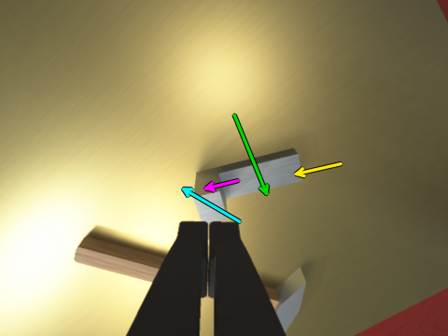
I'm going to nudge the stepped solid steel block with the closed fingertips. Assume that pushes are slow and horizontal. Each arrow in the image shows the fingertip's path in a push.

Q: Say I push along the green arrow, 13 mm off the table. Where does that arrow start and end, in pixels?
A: From (234, 115) to (266, 193)

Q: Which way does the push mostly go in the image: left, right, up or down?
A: down

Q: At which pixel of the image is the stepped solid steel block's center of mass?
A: (236, 183)

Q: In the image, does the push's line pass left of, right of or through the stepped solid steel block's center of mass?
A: Right of it

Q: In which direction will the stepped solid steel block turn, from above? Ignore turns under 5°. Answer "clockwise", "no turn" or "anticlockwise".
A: clockwise
